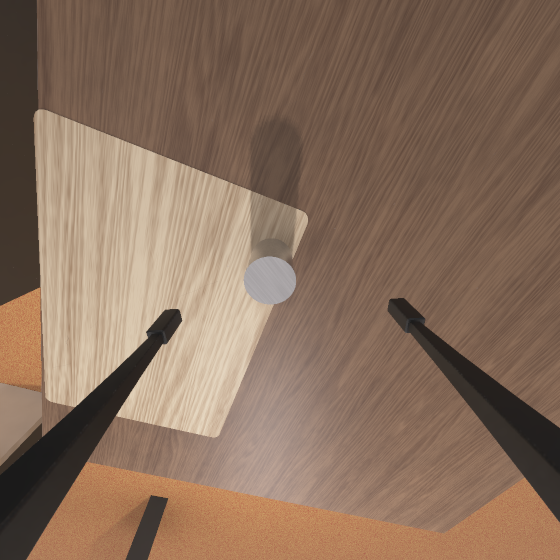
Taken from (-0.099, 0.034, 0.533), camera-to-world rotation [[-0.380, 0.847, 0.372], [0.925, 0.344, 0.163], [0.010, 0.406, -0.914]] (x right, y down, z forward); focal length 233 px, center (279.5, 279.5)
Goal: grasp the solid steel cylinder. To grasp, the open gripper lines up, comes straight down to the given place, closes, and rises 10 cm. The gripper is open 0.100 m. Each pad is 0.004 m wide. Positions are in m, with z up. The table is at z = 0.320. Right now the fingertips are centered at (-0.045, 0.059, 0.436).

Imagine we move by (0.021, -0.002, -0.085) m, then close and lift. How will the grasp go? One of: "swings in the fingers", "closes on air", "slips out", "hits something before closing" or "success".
success

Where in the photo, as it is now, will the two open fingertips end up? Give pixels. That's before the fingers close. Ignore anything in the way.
(211, 279) and (328, 274)

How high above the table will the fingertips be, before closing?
0.031 m

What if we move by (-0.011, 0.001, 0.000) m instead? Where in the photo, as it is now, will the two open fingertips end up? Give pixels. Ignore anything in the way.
(189, 297) and (403, 286)

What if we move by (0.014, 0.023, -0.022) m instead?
(227, 325) and (391, 318)

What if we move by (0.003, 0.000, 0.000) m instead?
(180, 319) and (384, 309)

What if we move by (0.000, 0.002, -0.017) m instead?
(196, 299) and (377, 290)
